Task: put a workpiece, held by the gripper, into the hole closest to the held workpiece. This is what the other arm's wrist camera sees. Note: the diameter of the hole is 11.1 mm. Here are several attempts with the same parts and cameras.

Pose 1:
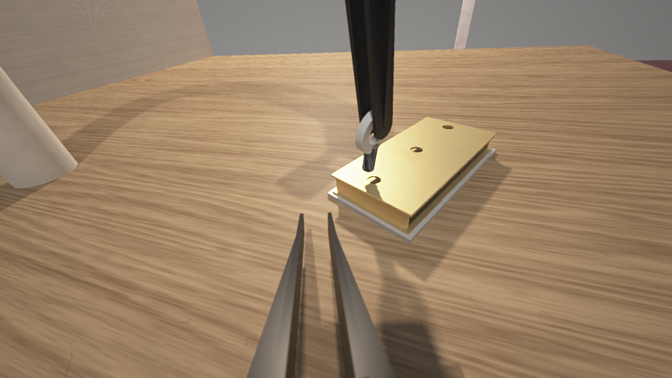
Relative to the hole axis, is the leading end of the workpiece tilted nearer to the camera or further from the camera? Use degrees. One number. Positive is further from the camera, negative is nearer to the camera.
9.7
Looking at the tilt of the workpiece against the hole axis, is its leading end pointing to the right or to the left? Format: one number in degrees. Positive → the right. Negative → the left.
-6.3
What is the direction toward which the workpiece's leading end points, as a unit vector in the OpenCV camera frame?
[-0.02, 0.68, 0.73]

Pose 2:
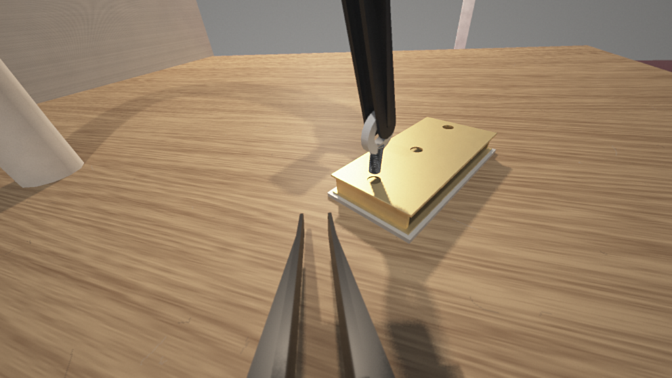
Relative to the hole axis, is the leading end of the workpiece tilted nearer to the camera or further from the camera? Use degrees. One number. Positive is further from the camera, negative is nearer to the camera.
3.7
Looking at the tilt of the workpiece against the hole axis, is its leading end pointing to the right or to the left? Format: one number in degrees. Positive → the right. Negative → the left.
-3.8
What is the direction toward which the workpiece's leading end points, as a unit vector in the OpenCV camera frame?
[0.01, 0.75, 0.66]

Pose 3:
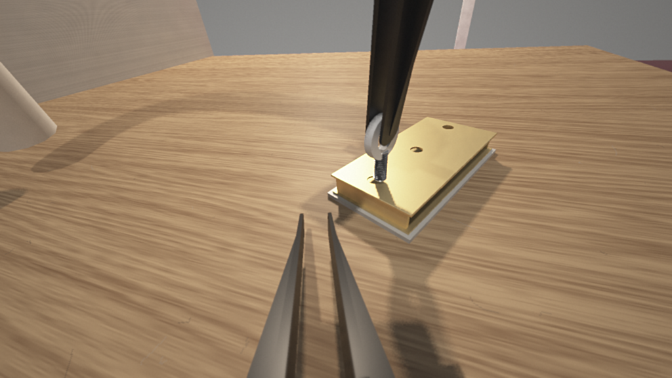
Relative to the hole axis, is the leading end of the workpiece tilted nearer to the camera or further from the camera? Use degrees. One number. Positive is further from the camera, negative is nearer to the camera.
0.0
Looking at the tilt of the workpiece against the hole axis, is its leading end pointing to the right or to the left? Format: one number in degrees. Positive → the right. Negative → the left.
0.0
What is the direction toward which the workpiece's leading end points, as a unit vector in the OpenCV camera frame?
[0.07, 0.80, 0.60]

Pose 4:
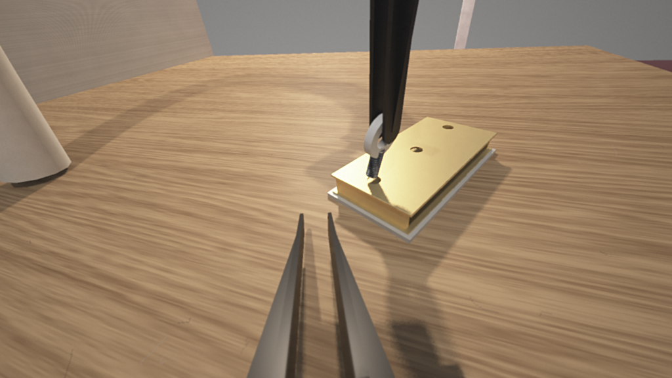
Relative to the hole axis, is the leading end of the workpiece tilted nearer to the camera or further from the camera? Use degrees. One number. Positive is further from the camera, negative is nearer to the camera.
2.9
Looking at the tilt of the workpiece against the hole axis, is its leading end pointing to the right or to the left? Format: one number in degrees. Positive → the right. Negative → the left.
-10.8
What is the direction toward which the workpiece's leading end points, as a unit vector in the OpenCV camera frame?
[-0.11, 0.75, 0.65]

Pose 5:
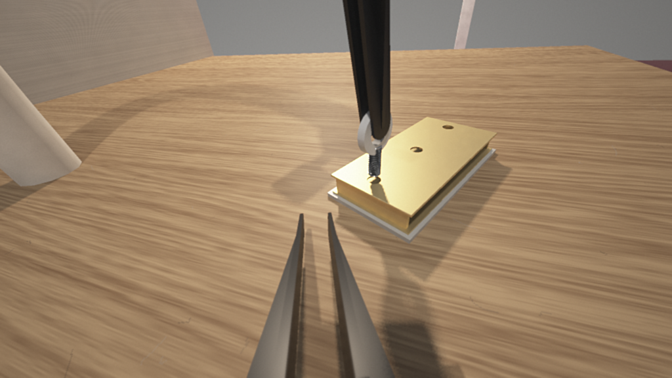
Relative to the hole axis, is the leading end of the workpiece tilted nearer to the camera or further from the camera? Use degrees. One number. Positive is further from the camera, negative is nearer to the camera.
0.0
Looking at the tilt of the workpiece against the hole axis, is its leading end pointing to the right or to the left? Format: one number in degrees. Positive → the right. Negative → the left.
0.0
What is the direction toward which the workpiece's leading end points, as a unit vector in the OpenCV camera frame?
[0.07, 0.80, 0.60]

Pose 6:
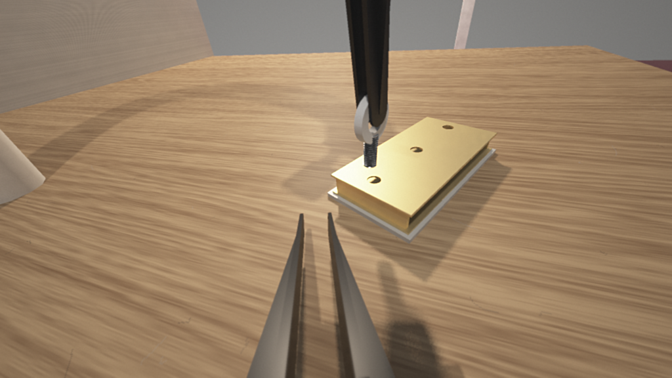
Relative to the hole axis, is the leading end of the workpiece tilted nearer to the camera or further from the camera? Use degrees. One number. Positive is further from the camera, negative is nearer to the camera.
-1.7
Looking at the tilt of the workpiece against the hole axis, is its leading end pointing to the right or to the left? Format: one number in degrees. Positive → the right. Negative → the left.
-1.5
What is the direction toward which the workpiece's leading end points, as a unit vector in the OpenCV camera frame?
[0.04, 0.82, 0.58]

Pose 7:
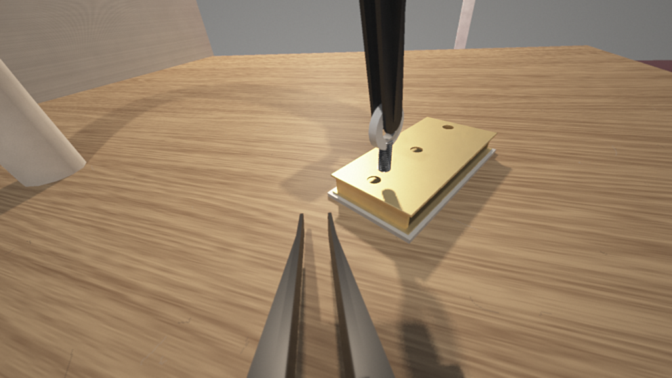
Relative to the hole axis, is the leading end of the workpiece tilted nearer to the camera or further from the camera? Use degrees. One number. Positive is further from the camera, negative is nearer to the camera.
0.0
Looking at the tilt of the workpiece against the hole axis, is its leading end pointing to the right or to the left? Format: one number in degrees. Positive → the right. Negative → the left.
0.0
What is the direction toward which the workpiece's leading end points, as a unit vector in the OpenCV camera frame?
[0.07, 0.80, 0.60]

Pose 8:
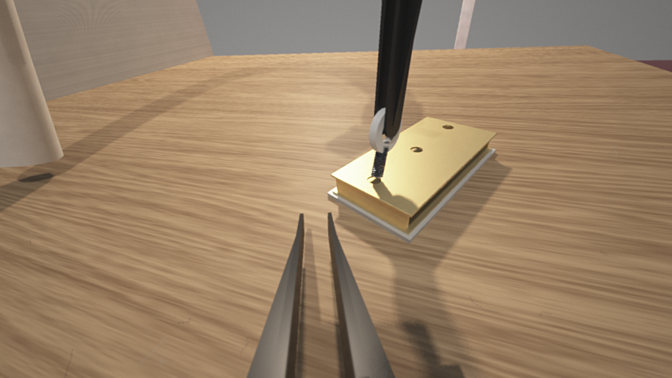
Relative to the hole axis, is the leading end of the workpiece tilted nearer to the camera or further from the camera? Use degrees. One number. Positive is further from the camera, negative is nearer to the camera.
-16.8
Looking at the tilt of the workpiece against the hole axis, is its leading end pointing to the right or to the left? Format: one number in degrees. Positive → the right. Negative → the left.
-8.6
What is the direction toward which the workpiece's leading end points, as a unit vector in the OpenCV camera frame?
[-0.12, 0.92, 0.36]
